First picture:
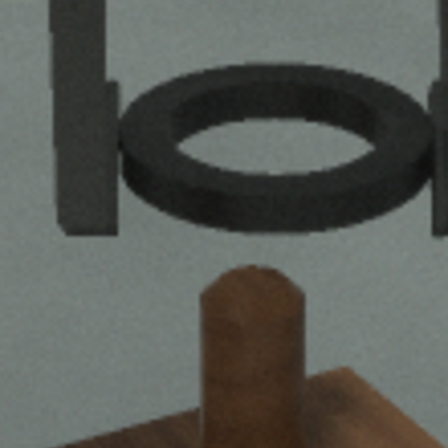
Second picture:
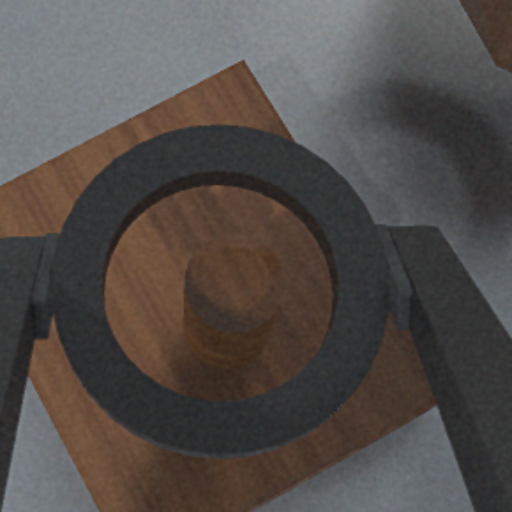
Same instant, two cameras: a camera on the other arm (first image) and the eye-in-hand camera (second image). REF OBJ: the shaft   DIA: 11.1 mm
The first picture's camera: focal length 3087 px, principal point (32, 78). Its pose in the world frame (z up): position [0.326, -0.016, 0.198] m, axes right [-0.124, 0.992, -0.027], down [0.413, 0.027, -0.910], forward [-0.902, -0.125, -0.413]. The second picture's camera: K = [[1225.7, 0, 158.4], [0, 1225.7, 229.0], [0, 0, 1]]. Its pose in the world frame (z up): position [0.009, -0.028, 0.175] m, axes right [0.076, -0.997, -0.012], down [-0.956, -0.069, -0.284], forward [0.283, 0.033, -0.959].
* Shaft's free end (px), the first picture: (253, 281)
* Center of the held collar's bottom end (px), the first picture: (274, 165)
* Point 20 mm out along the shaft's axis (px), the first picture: (253, 107)
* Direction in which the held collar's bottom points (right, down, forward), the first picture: [0.03, 0.91, 0.41]
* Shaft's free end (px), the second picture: (235, 278)
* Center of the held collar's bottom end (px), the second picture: (218, 293)
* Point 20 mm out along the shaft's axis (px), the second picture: (245, 225)
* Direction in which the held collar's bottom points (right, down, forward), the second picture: [0.01, 0.28, 0.96]
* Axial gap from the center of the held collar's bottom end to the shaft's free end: 11.4 mm
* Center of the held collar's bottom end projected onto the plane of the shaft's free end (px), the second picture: (214, 318)
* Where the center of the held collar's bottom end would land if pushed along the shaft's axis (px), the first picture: (274, 261)
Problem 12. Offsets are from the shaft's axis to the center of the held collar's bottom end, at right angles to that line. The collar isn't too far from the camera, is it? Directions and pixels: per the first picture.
Yes, it is.
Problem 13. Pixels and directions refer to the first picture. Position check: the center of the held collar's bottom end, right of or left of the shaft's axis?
Right
